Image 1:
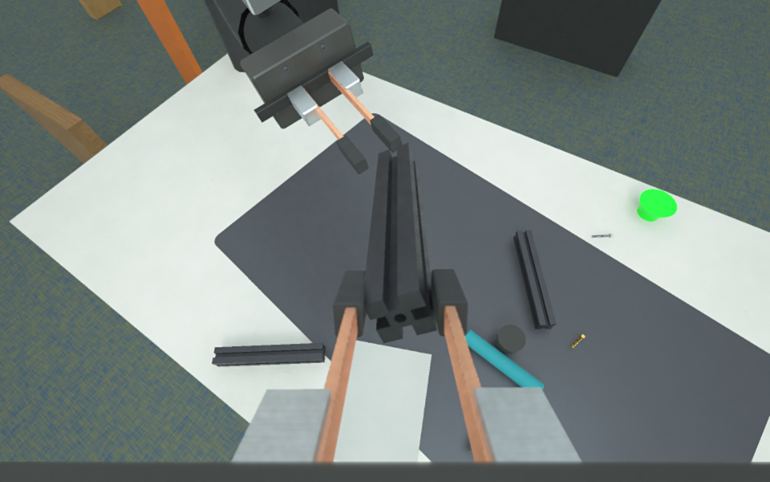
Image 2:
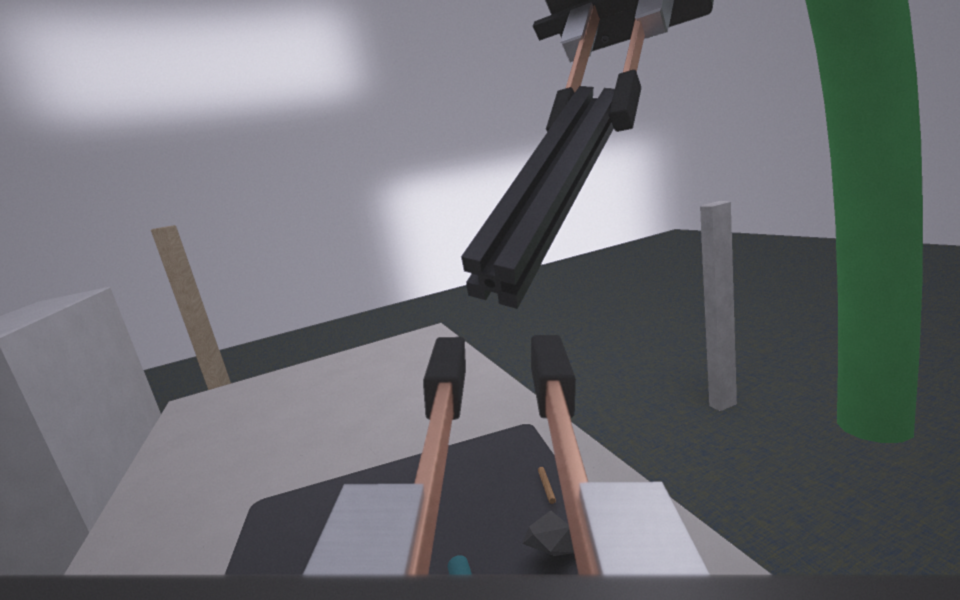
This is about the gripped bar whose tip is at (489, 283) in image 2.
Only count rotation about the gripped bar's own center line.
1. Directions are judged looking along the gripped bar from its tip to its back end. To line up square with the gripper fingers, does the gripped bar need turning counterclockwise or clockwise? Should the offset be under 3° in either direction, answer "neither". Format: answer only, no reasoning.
Counterclockwise
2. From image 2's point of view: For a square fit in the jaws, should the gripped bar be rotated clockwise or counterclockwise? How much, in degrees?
Counterclockwise, 19°
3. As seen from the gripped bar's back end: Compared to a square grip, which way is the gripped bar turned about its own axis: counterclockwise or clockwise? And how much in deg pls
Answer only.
Counterclockwise, 19°
